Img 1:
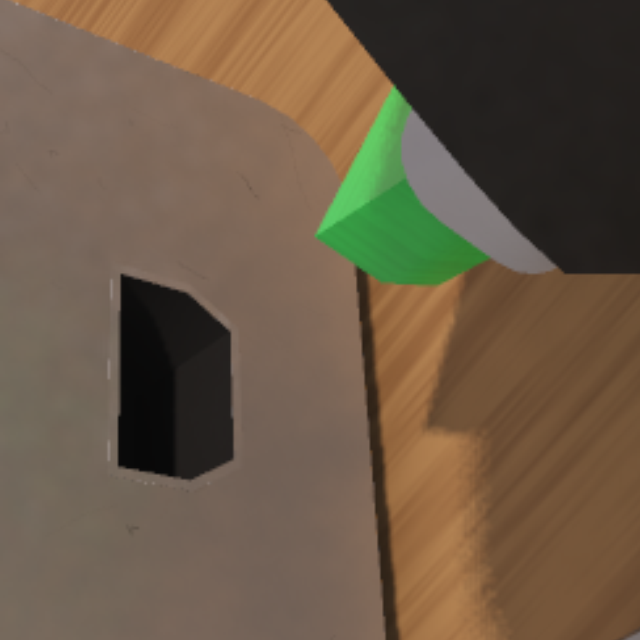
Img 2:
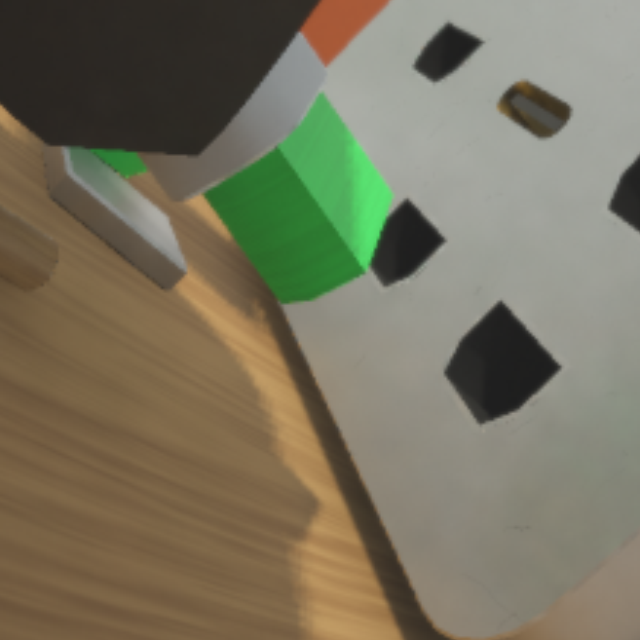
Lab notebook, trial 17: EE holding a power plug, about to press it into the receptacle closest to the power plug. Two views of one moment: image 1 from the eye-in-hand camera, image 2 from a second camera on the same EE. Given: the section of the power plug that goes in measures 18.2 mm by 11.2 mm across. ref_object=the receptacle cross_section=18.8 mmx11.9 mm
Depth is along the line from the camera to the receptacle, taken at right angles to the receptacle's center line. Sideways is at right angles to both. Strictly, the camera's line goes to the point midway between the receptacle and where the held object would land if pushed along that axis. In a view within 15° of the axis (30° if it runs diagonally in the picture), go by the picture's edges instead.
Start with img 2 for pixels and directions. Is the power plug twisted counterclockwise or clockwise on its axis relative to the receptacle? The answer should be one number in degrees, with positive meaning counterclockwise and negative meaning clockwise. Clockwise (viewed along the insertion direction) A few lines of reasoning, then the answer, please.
Across its leading end, its midline runs from x=297, y=276 to x=382, y=232
Matched to the receptacle, that would run from x=295, y=285 to x=381, y=225
So it's rolled about 23° clockwise
Answer: -23
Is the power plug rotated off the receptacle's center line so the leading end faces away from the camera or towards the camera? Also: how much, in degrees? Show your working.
If it were straight, the power plug would be seen about 62° from end-on
It's seen about 73° from end-on
Its tail end leans 73 - 62 = 11° away from the camera, so its leading end points towards the camera
Answer: towards, 11 deg
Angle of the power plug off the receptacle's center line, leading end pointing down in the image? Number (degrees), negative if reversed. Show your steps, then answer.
Leading end at x=338, y=255
10 mm back along its center line: x=286, y=181
If it were straight, that would be at x=276, y=197
The difference has a component of 18.9 px up in the image
At about 9.58 px/mm, that's 18.9 / 9.58 = 2.0 mm
Its tail end leans asin(2.0 / 10) = 12° that way, so its leading end points down in the image
Answer: 12
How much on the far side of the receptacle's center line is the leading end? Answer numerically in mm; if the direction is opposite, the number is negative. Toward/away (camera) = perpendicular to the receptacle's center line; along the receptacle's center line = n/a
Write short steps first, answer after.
Img 2: leading end at x=338, y=255, receptacle at x=495, y=365
Img 1: leading end at x=410, y=190, receptacle at x=177, y=380
Let g be the gap along the axis, d the offset away from img 2's camera, and s the offset downward in img 2
s ≈ 3.1 mm
In img 2 it looks 20.4 mm out along the axis: 0.78 g + 0.62 d - 0.01 s = 20.4
In img 1 it looks 24.0 mm out along the axis: 0.67 g - 0.43 d + 0.61 s = 24.0
Solving: g = 30.0 mm, d = -4.7 mm
Answer: -4.7
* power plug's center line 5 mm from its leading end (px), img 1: x=442, y=170
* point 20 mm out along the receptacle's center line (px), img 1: x=316, y=286
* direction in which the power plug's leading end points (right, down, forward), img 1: [-0.63, 0.35, 0.70]
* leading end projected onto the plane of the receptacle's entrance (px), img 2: x=496, y=400
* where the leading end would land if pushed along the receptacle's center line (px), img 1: x=200, y=336
